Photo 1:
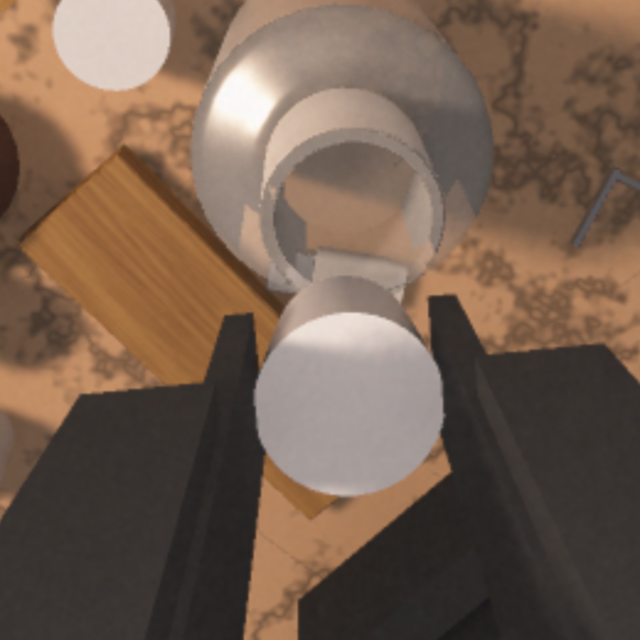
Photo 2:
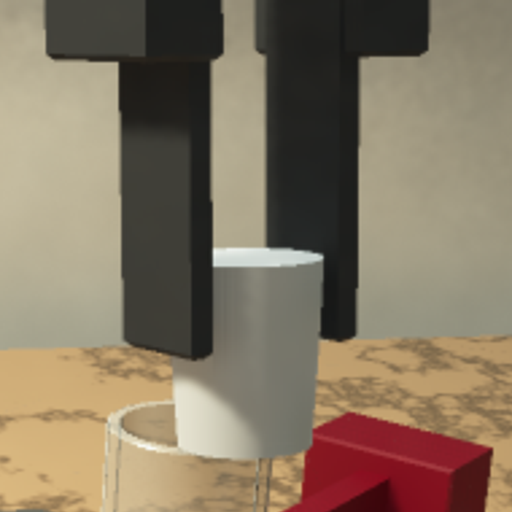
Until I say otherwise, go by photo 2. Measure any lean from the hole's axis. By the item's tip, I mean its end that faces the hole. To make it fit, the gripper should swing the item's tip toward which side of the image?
Left
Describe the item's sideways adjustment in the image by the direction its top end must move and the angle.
Right, 4.9°
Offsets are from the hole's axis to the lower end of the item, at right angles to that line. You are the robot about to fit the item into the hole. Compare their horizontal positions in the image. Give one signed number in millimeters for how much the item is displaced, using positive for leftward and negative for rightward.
-9.6 mm
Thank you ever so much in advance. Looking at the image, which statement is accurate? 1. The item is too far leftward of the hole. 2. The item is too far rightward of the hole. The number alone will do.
2
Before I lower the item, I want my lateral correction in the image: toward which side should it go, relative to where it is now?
The left.
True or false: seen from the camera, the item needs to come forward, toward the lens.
False
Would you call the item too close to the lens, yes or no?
Yes
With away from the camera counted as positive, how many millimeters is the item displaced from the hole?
-18.1 mm
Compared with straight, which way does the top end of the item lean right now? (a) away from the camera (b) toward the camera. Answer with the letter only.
a
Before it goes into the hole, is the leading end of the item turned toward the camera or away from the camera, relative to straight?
toward
